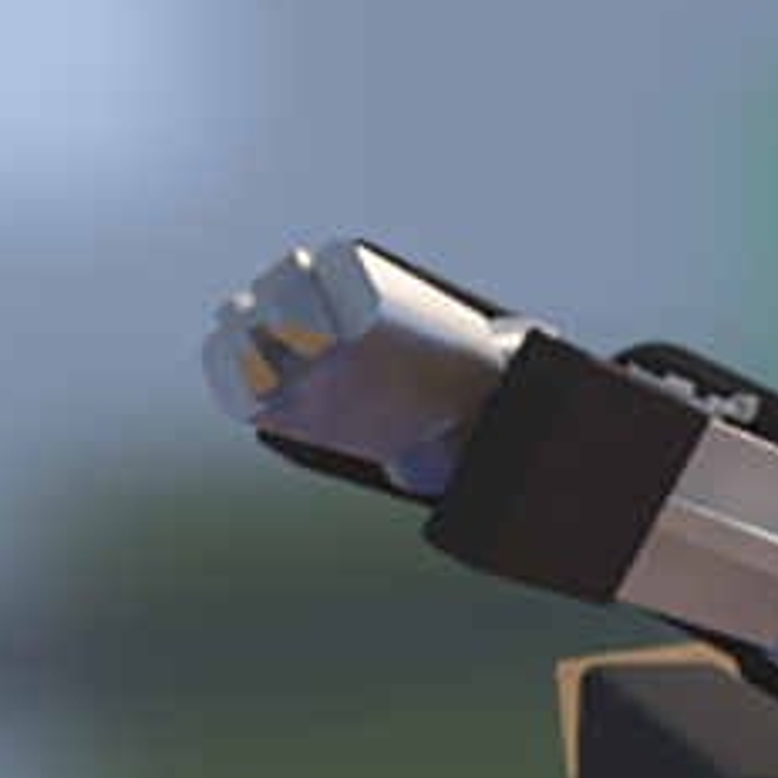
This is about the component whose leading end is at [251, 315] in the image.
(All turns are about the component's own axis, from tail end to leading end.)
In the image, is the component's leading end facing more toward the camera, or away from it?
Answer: toward
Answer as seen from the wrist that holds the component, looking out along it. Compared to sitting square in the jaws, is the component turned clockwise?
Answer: no
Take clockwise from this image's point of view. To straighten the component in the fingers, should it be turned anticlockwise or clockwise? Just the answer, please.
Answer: anticlockwise
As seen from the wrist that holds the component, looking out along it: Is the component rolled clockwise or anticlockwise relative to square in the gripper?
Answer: anticlockwise
